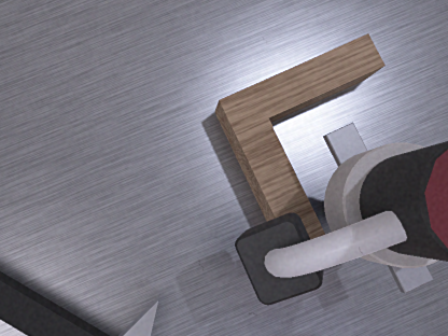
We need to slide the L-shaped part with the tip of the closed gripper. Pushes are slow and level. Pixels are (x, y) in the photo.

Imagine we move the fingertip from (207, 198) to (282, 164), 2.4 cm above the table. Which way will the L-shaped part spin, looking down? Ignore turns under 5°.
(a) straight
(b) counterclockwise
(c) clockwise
b
